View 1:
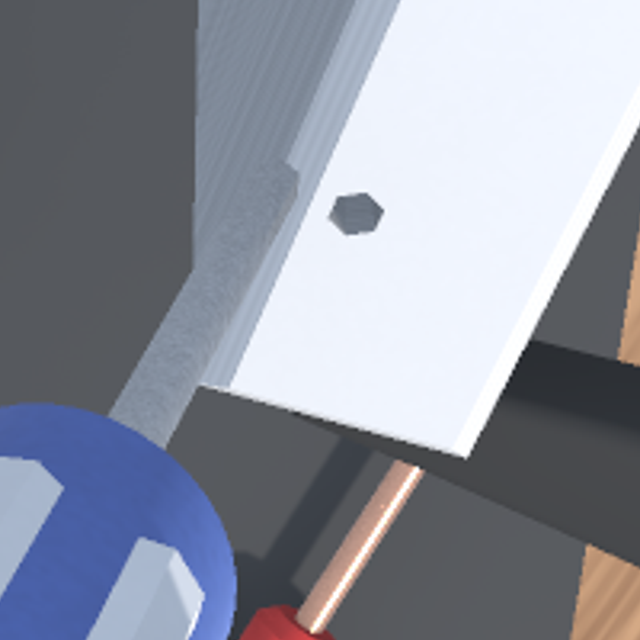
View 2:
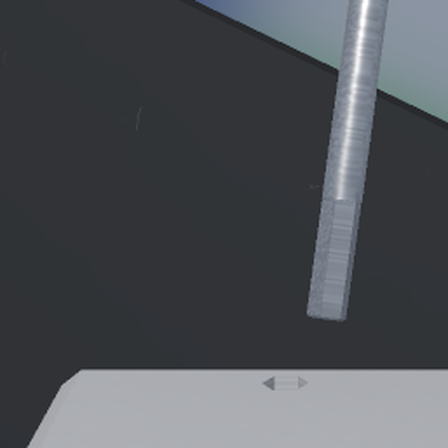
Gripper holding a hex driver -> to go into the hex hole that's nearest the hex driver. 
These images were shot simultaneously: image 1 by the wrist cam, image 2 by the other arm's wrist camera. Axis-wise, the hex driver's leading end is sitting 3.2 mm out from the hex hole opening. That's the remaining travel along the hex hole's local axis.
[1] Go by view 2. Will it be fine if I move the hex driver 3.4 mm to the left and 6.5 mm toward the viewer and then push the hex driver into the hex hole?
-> No. Swing the hex driver's back end 8 deg to the left and 16 deg toward the viewer, pivoting on its tip. Turn it 14 deg clockwise, as seen from its back end. Then make that move, and slide it straight in.
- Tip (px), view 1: (276, 179)
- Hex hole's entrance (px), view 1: (356, 214)
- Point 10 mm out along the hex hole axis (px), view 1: (362, 310)
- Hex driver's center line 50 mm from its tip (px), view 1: (53, 582)
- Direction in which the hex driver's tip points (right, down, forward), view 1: [0.34, -0.33, 0.88]
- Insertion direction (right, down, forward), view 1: [0.10, -0.54, 0.83]
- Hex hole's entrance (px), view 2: (285, 383)
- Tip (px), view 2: (326, 318)
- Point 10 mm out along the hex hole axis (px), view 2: (284, 262)
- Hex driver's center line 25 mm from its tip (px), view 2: (364, 28)
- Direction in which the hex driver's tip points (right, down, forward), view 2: [-0.13, 0.98, -0.14]
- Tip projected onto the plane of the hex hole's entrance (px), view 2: (326, 355)
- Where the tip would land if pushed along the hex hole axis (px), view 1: (275, 150)
